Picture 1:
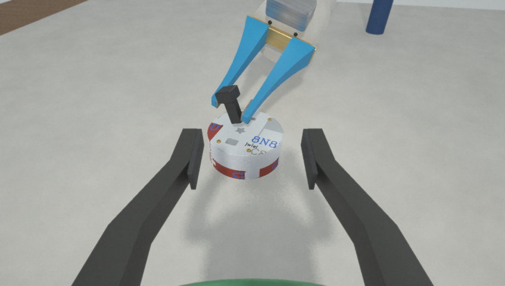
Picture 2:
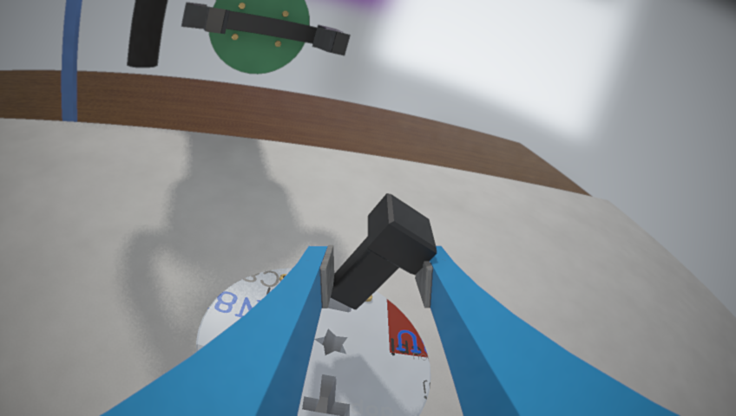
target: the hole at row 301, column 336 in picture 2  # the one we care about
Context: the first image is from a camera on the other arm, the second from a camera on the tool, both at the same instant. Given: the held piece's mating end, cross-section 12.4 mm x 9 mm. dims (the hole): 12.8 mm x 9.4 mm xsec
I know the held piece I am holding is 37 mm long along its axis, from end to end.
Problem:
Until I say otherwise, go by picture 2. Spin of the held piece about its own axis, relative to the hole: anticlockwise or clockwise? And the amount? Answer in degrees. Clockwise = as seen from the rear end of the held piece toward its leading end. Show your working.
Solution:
Across its leading end, its midline runs from (327, 286) to (357, 301)
Matched to the hole, that would run from (327, 286) to (357, 301)
So it's rolled about 0°
Final answer: 0°

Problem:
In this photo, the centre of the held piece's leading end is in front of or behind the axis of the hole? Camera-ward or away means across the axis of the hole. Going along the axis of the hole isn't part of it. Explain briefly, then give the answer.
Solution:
Picture 2: leading end at (342, 294), hole at (336, 301)
Picture 1: leading end at (237, 121), hole at (231, 141)
Let g be the gap along the axis, d the offset away from picture 2's camera, and s the offset to the right in picture 2
s ≈ 1.5 mm
In picture 2 it looks 2.9 mm out along the axis: 0.72 g + 0.69 d = 2.9
In picture 1 it looks 21.1 mm out along the axis: 0.77 g - 0.51 d + 0.38 s = 21.1
Solving: g = 17.4 mm, d = -14.0 mm
Final answer: in front

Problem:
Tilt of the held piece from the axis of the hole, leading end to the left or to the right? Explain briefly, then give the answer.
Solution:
Leading end at (342, 294)
30 mm back along its center line: (397, 236)
If it were straight, that would be at (366, 222)
The difference has a component of 34.6 px to the right
At about 3.36 px/mm, that's 34.6 / 3.36 = 10.3 mm
Its rear end leans asin(10.3 / 30) = 20° that way, so its leading end points to the left
Final answer: left
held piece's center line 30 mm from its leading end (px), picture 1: (228, 95)
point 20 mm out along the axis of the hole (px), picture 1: (231, 126)
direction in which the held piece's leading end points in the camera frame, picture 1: [0.29, 0.82, 0.49]
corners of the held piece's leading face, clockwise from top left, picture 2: (328, 277), (358, 293), (357, 311), (326, 295)
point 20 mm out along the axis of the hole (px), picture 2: (348, 264)
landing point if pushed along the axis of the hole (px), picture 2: (332, 326)
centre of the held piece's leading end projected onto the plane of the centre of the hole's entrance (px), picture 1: (238, 134)
